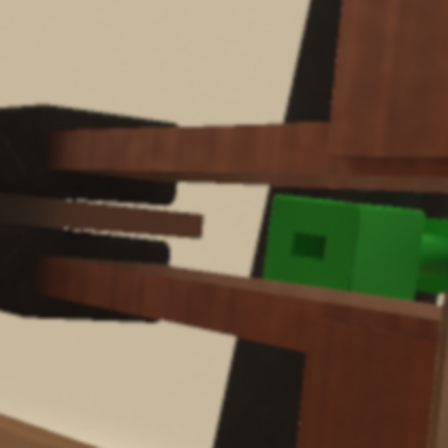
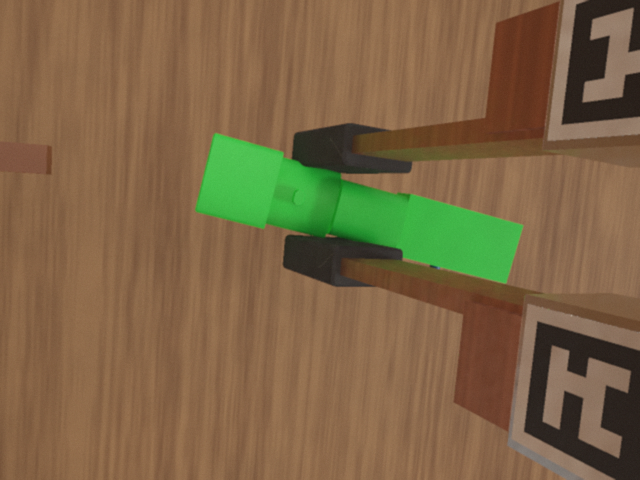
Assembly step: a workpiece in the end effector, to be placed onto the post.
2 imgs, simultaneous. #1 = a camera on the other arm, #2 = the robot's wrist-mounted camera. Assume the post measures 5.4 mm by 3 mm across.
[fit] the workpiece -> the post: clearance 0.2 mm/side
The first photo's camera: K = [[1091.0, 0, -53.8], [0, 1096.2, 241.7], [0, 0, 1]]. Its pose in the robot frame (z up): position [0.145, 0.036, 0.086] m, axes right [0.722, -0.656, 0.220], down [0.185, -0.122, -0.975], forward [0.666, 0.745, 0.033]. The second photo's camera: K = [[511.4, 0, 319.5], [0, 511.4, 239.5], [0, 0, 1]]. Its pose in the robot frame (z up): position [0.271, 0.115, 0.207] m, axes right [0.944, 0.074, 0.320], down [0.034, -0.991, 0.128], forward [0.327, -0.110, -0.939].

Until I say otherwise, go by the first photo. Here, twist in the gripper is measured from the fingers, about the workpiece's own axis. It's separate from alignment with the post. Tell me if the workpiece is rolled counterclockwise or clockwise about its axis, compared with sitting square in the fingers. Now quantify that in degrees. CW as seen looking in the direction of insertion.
counterclockwise, 2°

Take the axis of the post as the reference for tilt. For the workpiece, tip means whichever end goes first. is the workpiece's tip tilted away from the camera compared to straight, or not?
yes

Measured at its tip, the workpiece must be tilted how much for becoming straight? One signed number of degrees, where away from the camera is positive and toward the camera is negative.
-11°

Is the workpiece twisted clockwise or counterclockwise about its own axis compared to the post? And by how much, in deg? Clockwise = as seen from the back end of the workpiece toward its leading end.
counterclockwise, 2°

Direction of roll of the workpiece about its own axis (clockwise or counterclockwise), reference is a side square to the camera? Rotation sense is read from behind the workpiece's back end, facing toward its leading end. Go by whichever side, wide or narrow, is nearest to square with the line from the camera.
counterclockwise
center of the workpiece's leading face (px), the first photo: (308, 246)
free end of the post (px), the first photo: (184, 225)
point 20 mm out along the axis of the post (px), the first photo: (274, 233)
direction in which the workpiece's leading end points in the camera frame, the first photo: [-0.86, -0.05, -0.51]
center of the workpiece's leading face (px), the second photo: (205, 172)
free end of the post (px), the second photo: (49, 160)
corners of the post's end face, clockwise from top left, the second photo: (46, 145), (52, 146), (51, 174), (46, 174)
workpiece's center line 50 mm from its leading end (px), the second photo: (431, 232)
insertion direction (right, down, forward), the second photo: [-0.98, -0.05, -0.19]
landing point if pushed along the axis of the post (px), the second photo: (51, 160)
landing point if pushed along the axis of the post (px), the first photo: (183, 236)
